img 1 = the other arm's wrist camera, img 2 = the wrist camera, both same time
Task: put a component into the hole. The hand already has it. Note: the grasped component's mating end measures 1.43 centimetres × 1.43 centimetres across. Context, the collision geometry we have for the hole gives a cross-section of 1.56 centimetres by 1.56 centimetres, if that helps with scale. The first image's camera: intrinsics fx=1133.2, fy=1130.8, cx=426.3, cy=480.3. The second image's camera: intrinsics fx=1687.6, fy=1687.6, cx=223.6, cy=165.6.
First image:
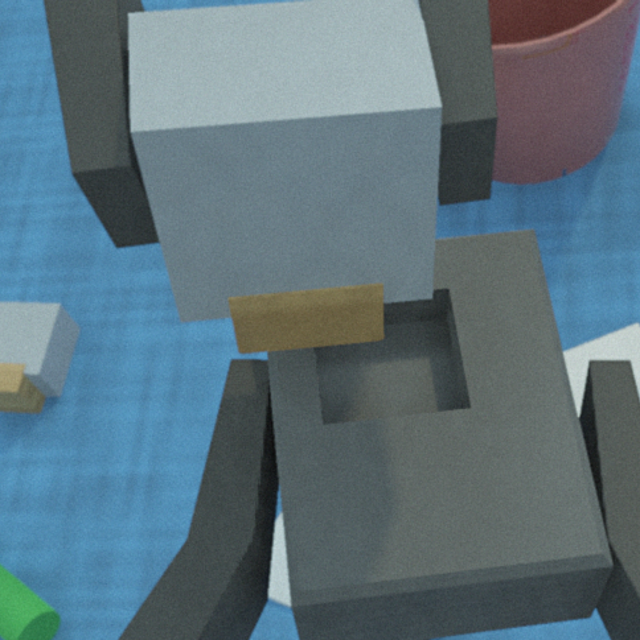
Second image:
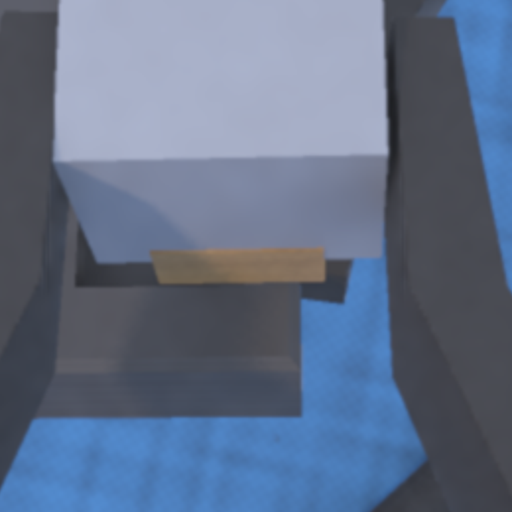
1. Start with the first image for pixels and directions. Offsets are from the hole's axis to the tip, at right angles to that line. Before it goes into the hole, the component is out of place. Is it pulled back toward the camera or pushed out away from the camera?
Pushed out
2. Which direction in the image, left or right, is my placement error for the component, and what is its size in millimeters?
Left, 8 mm
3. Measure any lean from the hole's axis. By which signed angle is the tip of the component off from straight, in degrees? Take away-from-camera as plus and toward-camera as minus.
-3°
